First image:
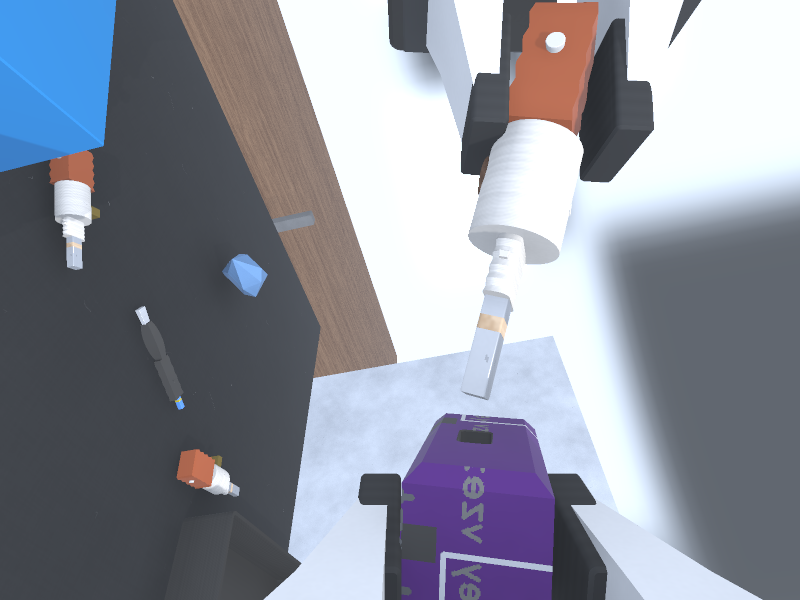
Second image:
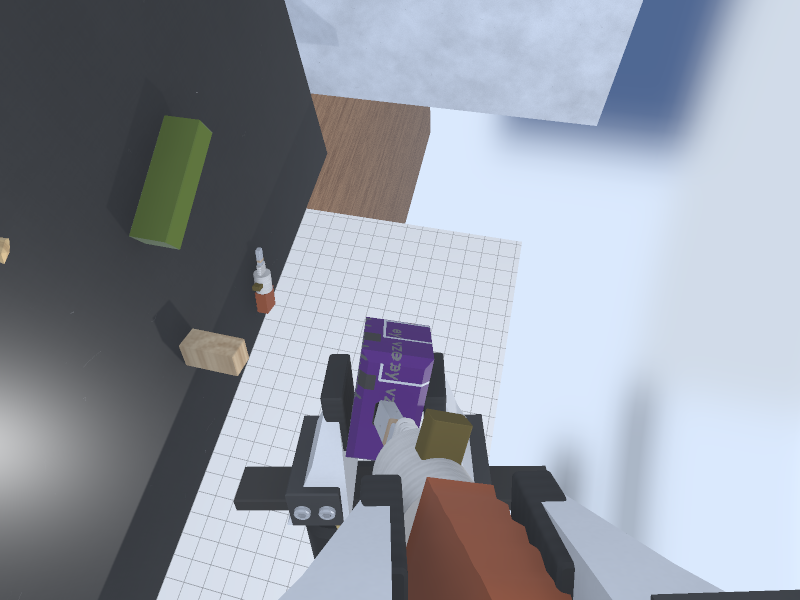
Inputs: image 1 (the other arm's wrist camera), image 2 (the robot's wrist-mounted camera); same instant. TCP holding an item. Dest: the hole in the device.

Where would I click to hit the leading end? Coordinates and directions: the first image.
(474, 395)
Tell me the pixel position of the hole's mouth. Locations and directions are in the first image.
(475, 436)
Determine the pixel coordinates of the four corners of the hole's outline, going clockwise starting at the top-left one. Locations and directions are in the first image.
(460, 429), (491, 432), (491, 444), (457, 441)
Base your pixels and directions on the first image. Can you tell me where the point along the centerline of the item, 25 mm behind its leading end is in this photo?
(508, 260)
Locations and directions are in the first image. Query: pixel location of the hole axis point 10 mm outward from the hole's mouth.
(477, 374)
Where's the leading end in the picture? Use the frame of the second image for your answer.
(384, 412)
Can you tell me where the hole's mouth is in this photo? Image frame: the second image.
(383, 415)
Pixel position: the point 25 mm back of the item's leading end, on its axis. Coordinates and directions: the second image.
(409, 462)
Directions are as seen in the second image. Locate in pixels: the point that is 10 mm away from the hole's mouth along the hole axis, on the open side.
(382, 439)
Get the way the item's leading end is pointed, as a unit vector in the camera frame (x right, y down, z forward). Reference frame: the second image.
[-0.24, -0.20, 0.95]
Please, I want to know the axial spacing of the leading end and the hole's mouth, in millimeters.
6
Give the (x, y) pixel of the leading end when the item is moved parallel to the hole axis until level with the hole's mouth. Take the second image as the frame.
(384, 399)
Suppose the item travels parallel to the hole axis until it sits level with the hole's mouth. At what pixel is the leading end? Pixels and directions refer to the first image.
(473, 429)
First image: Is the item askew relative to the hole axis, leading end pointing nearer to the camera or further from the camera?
Nearer
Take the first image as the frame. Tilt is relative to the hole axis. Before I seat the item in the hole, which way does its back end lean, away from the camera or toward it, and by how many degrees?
Away from the camera, by 13 degrees.
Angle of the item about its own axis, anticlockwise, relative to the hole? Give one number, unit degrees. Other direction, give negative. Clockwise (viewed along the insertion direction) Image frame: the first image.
-8
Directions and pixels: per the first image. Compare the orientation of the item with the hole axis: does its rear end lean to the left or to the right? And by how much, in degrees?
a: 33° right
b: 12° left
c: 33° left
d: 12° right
d
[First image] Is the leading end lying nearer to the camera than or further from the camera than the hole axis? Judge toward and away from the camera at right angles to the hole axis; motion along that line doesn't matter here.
Further
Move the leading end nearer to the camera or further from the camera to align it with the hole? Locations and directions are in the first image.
Nearer
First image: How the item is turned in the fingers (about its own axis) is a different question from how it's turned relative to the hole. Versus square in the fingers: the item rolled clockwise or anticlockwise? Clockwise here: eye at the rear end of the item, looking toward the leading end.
Clockwise
